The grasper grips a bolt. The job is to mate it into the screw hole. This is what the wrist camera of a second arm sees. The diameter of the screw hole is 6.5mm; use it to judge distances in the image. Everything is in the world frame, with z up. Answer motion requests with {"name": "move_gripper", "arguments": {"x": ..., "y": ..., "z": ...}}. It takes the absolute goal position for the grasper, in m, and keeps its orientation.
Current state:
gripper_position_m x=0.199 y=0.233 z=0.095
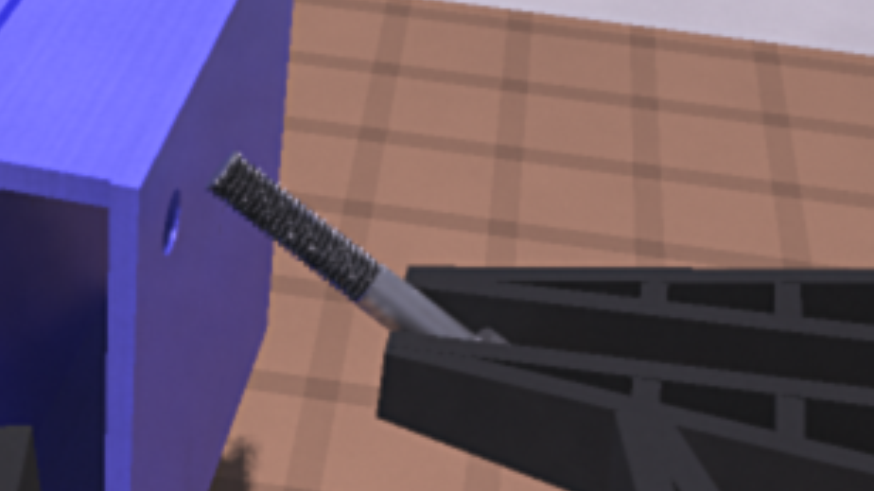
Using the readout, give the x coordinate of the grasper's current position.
0.199 m
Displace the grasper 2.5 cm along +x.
{"name": "move_gripper", "arguments": {"x": 0.224, "y": 0.233, "z": 0.095}}
